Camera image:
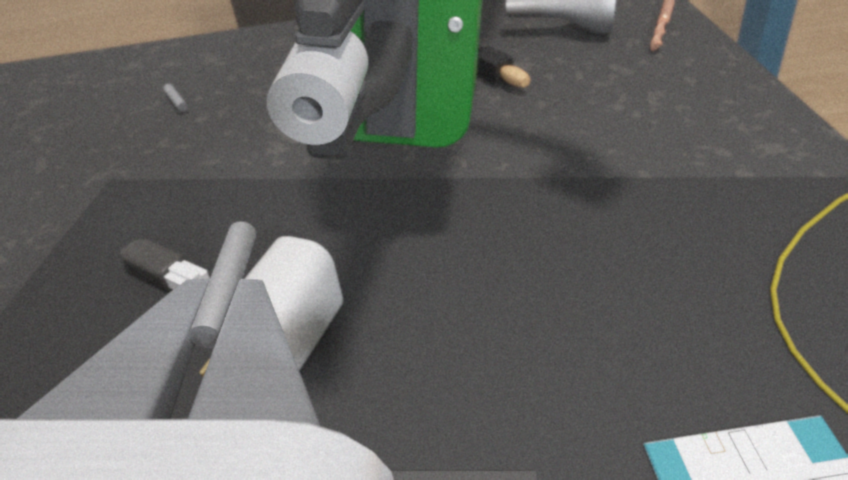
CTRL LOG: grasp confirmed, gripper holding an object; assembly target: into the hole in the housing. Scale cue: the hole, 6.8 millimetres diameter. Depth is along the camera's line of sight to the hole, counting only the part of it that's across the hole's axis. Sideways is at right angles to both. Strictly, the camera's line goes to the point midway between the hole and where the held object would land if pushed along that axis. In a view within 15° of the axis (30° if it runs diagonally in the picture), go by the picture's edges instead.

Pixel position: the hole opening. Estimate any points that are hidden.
(307, 110)
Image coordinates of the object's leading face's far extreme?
(238, 241)
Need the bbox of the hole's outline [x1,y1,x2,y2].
[291, 96, 323, 123]
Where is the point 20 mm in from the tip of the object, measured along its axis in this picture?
(222, 290)
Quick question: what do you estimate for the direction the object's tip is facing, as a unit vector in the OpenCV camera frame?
[0.00, -0.61, 0.80]
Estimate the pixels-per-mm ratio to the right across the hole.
4.8
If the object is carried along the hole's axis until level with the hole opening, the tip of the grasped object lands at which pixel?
(258, 200)
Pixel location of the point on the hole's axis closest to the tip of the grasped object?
(292, 141)
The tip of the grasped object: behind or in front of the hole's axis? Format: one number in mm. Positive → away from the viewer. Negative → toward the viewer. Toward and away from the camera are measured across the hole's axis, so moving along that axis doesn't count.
31
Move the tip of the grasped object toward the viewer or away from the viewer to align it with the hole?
Toward
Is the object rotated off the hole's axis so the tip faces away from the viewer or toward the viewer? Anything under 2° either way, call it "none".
Away
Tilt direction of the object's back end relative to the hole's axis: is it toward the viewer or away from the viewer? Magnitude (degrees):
Toward, 9°
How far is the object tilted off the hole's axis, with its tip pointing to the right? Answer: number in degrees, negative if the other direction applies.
-4
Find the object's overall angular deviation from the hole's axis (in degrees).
9°
